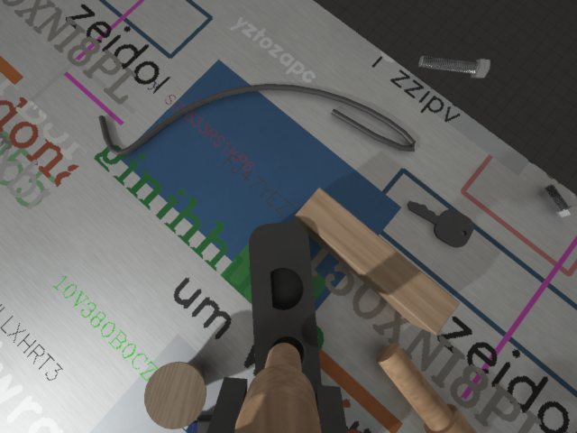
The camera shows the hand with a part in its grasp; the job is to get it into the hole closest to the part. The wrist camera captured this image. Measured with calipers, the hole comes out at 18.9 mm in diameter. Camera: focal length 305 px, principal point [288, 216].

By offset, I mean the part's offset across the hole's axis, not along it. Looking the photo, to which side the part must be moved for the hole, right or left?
Right
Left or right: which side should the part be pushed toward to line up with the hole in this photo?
right
